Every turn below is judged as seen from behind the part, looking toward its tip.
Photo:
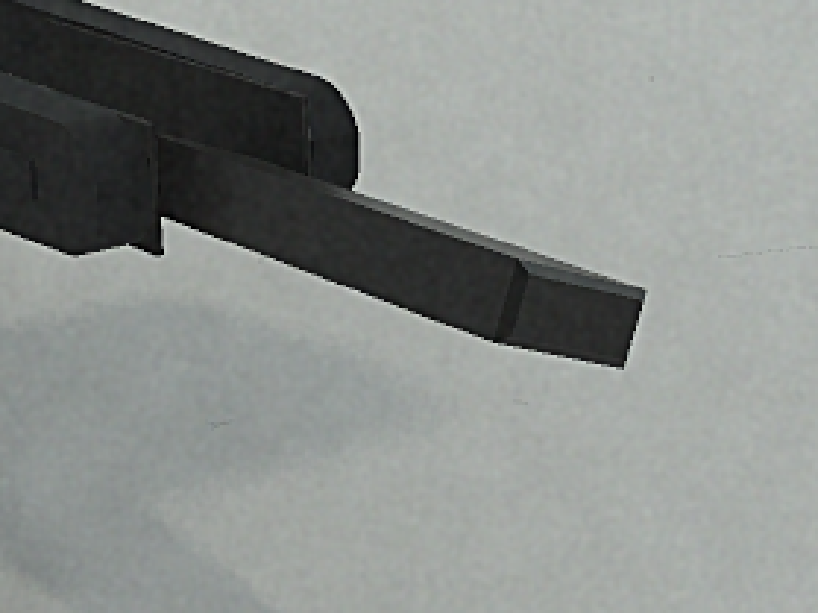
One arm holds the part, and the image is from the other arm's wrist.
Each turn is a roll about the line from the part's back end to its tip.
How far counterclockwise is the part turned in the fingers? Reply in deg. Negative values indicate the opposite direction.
22
